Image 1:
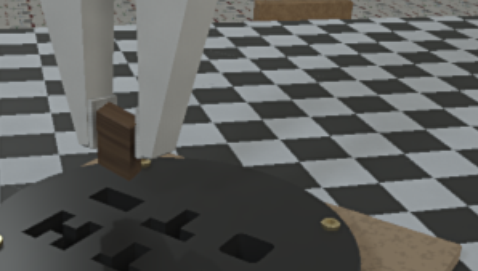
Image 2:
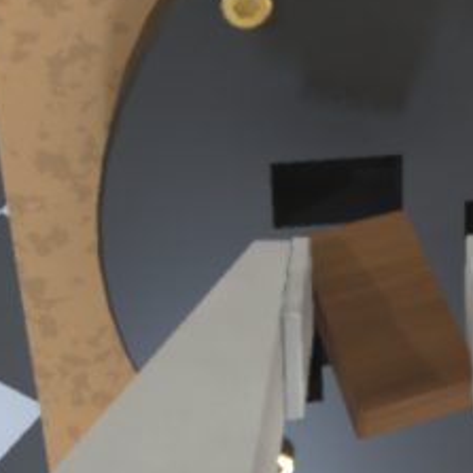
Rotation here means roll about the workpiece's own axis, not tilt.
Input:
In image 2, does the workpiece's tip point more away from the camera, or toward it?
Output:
away
